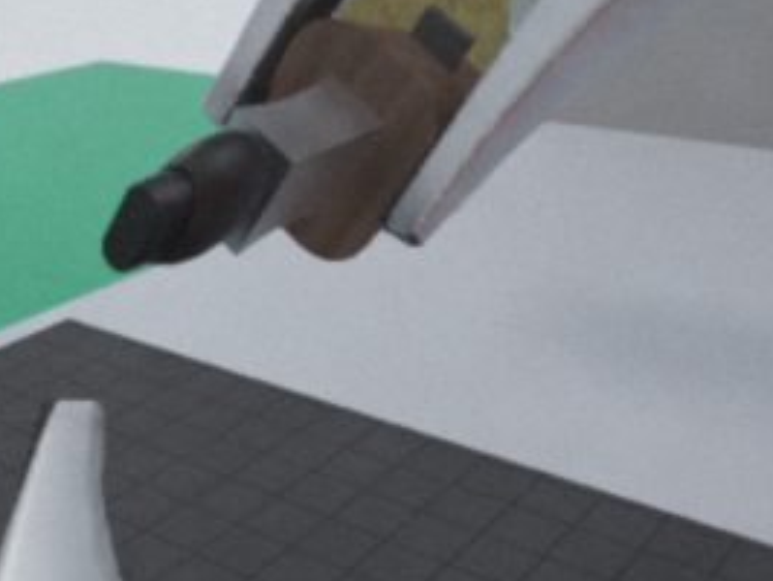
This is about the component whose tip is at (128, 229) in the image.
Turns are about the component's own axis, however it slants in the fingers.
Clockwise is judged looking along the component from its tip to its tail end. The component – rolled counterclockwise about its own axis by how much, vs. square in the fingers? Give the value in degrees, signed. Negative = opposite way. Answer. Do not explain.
-14
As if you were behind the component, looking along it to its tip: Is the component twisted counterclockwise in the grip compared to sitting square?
Yes
